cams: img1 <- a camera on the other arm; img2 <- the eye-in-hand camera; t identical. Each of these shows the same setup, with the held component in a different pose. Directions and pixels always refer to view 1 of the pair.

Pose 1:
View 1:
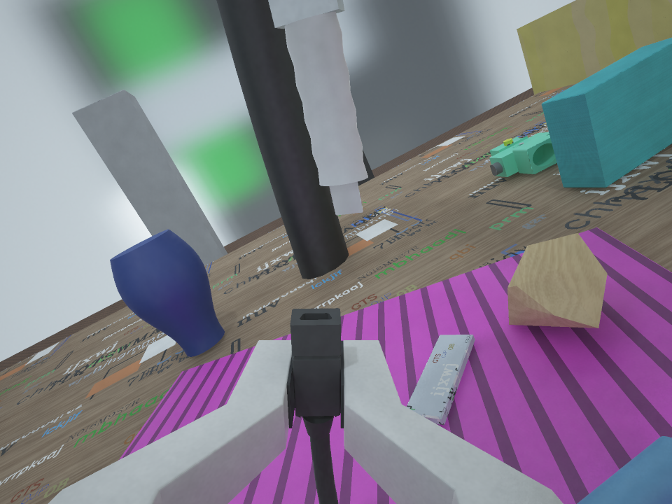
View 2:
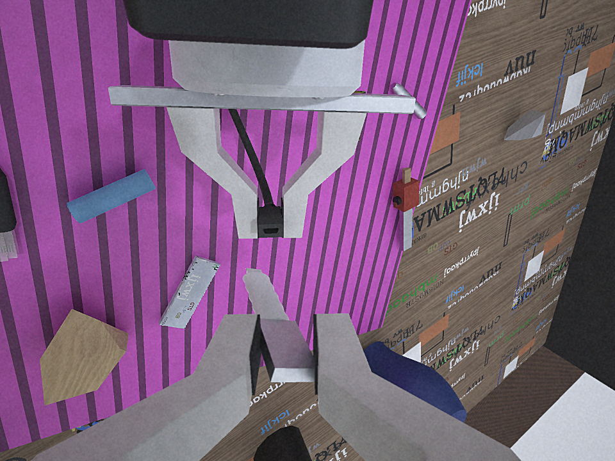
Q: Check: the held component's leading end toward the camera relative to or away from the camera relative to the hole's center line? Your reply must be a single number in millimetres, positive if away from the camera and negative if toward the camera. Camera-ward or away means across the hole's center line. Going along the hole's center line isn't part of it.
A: +7
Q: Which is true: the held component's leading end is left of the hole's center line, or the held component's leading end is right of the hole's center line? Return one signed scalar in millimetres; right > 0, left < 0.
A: +6
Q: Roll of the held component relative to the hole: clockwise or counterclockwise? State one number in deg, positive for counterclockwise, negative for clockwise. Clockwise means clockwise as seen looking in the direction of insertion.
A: -17
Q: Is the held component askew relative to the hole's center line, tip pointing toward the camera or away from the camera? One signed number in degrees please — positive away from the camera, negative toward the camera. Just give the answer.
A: 0
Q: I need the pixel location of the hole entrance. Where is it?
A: [315, 316]
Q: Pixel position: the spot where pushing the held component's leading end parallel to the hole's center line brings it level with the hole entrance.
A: [348, 295]

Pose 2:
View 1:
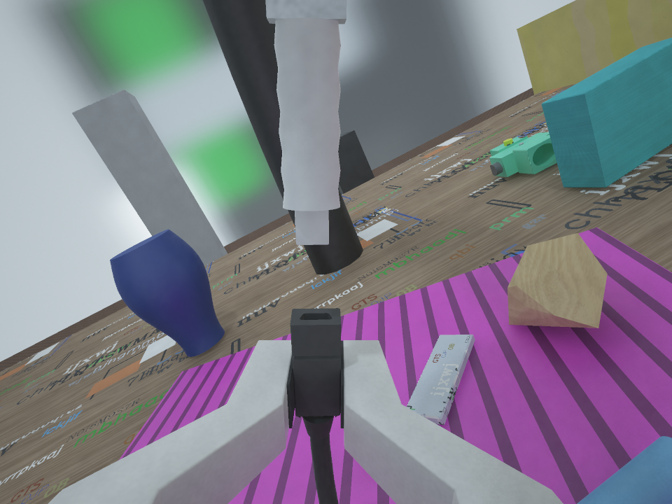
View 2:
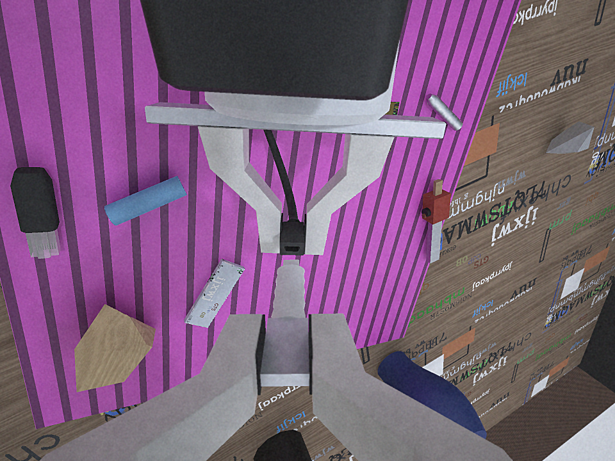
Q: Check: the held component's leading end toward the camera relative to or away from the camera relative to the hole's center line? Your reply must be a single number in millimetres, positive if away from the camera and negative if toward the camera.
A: -3
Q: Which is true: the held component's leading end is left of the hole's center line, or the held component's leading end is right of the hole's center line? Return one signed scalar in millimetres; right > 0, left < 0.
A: 0
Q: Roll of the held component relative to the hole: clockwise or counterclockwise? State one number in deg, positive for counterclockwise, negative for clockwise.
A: +1
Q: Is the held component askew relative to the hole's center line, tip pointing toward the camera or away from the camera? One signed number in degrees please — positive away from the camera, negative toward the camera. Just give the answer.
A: -3
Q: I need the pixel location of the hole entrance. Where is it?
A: [315, 316]
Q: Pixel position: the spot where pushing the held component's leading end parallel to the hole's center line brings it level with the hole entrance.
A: [314, 325]

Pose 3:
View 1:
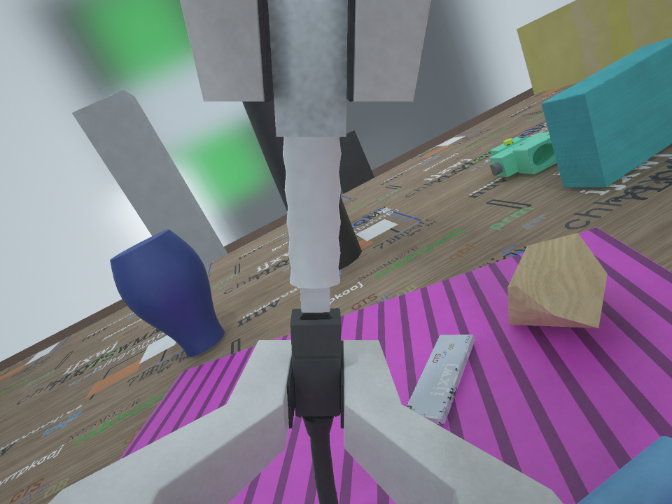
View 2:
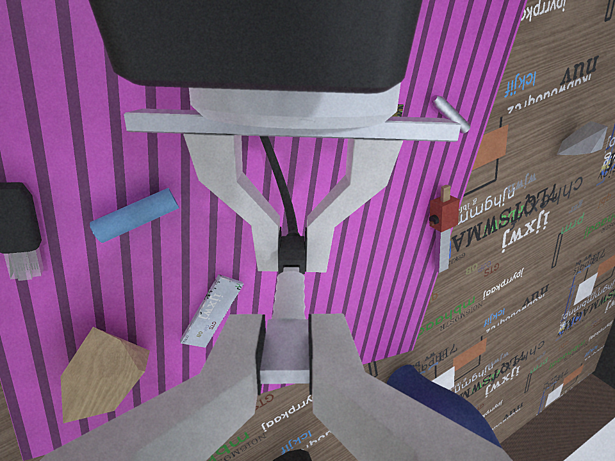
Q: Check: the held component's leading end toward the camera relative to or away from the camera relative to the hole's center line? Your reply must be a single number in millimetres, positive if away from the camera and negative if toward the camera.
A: 0
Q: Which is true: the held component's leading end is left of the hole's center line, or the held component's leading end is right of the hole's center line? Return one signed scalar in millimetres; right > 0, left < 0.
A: 0
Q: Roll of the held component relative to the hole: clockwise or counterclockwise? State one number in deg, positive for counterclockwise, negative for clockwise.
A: 0
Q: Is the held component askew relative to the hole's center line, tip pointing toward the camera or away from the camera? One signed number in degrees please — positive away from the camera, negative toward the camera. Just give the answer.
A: 0
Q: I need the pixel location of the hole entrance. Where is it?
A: [315, 316]
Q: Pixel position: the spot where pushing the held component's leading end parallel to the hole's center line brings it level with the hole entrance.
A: [315, 316]
